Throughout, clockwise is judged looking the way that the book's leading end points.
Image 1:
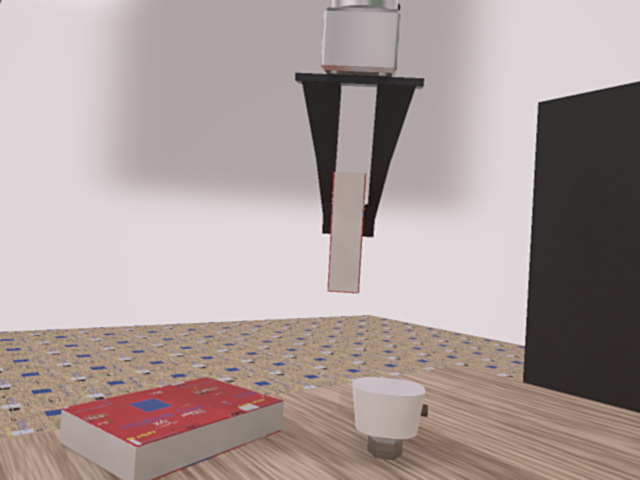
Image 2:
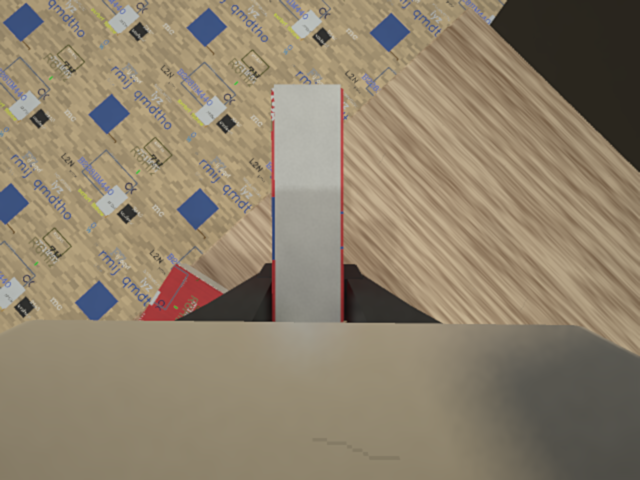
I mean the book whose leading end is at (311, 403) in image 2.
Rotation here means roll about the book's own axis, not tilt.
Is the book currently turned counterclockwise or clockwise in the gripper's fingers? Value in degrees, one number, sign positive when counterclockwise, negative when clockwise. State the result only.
-1
